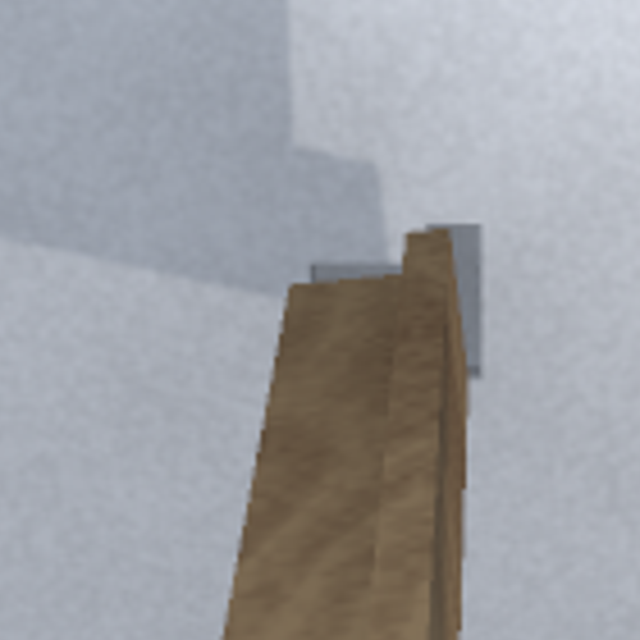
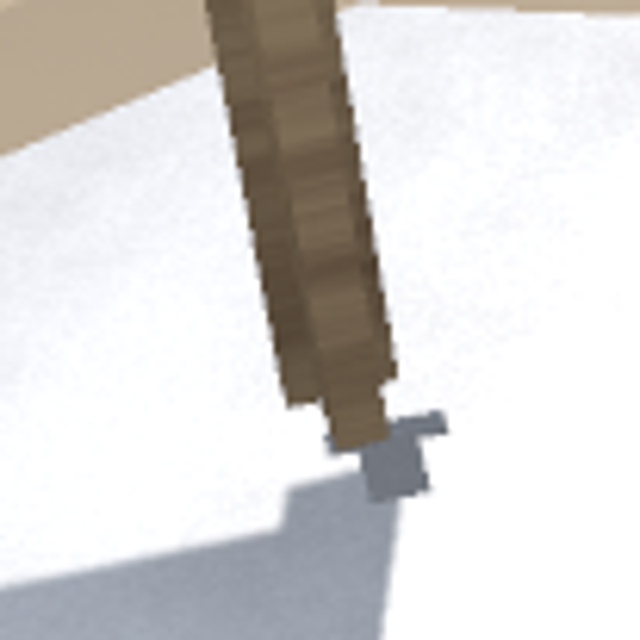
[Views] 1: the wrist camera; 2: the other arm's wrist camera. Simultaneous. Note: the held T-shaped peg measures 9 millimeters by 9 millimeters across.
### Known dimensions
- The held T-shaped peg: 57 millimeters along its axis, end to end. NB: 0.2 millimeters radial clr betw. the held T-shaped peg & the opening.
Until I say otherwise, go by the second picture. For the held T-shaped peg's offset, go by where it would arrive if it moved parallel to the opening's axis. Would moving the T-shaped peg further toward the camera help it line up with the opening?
No
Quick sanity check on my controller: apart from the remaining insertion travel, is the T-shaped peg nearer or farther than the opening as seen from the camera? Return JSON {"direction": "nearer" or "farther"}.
{"direction": "nearer"}
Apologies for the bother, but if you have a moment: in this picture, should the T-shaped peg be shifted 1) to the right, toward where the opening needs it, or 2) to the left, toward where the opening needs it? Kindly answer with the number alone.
1
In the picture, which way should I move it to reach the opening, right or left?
right
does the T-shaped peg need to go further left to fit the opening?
no
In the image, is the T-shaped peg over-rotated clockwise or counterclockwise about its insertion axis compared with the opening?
counterclockwise
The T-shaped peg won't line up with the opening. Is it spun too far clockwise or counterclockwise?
It's spun 6° too far counterclockwise.
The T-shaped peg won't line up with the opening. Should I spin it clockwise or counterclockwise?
Spin it 6° clockwise.
